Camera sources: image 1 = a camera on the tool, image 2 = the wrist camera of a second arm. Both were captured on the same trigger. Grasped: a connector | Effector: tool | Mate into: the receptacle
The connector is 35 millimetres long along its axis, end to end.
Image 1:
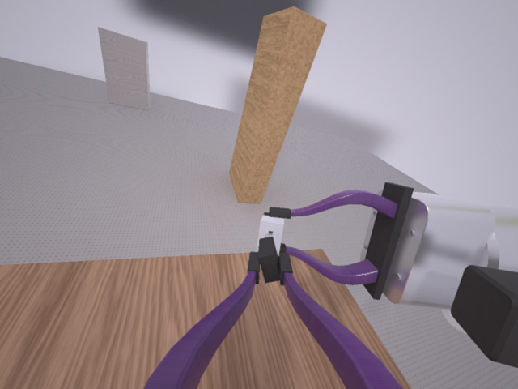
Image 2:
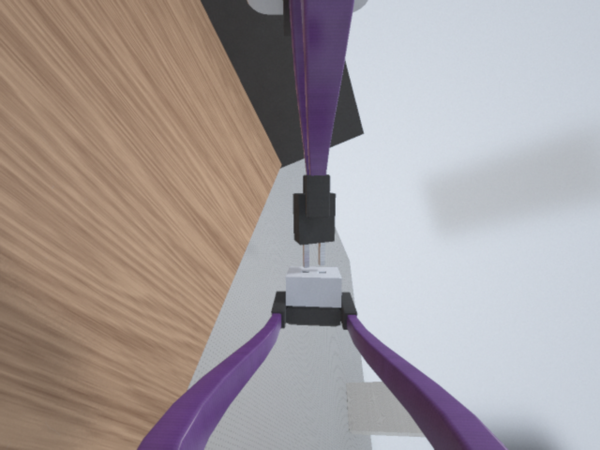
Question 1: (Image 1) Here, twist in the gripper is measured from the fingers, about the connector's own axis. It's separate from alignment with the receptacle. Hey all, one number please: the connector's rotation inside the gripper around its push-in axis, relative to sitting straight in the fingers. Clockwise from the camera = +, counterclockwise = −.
-15°
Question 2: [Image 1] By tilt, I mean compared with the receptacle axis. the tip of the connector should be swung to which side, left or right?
right
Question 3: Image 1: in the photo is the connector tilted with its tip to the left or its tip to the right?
left
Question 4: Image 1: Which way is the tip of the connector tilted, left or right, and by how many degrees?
Left, 8 degrees
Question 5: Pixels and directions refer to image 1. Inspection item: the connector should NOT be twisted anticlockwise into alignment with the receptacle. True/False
True
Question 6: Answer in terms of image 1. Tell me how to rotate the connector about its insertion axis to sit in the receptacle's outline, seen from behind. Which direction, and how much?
Clockwise, 21 degrees
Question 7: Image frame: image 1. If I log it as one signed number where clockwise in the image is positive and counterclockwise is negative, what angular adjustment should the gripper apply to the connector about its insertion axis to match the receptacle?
21°
